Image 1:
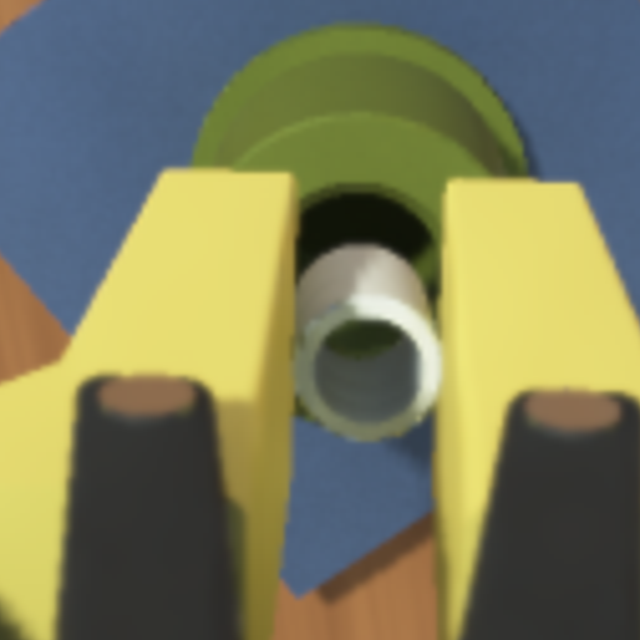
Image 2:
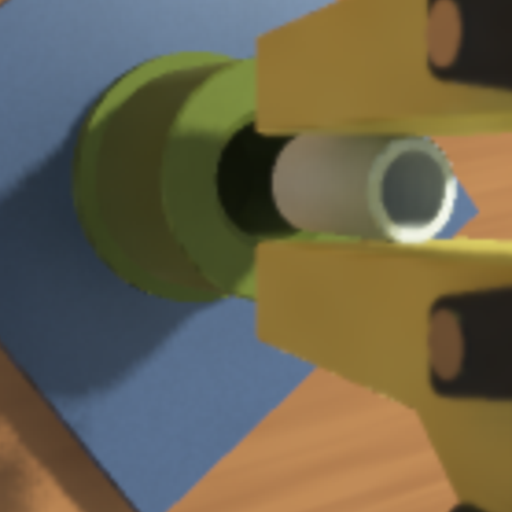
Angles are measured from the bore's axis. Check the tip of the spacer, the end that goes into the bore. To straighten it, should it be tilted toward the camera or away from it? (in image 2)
Away from it

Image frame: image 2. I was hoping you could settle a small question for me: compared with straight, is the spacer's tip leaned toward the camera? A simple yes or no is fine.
Yes
